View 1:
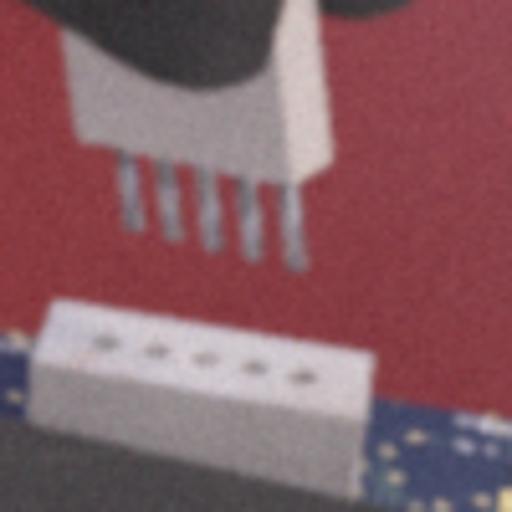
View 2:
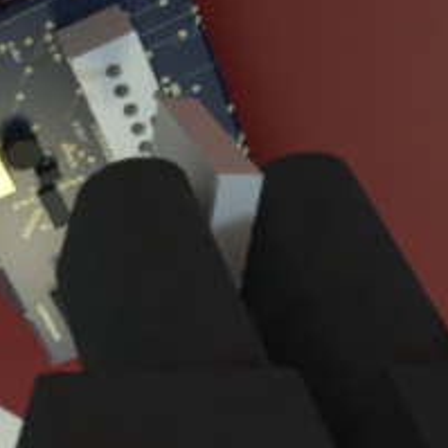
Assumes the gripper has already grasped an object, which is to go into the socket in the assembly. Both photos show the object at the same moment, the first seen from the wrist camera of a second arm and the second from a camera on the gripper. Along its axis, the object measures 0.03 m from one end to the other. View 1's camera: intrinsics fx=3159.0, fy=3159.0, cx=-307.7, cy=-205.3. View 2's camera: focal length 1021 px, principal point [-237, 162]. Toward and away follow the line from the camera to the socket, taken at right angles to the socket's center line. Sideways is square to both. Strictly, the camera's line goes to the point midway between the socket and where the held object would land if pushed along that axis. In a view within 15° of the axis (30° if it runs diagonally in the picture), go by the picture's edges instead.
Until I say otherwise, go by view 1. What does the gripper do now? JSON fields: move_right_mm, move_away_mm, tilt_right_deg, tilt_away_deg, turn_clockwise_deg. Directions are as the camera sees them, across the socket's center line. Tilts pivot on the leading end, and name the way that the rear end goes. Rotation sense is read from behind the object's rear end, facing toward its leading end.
{"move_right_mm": 0.0, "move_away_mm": -0.1, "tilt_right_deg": 12, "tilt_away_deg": -1, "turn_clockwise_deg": -28}
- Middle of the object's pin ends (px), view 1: [213, 246]
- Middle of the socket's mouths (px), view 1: [203, 358]
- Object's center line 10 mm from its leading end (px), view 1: [197, 115]
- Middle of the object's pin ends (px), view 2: [151, 145]
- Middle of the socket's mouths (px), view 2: [130, 110]
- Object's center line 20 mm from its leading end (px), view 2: [196, 213]
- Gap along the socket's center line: 8.9 mm
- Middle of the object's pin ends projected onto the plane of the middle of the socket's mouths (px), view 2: [130, 110]
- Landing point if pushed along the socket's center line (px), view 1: [202, 357]

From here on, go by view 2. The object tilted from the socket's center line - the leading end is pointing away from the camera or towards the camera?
Away

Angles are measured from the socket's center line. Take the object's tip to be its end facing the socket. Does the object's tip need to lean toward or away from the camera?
It needs to lean toward the camera.
